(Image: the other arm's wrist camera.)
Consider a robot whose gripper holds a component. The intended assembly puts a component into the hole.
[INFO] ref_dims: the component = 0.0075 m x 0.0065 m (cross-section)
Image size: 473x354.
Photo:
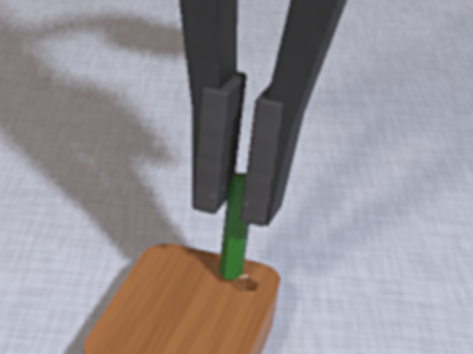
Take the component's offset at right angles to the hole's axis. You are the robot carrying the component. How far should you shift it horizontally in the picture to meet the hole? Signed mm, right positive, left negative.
+4.6 mm
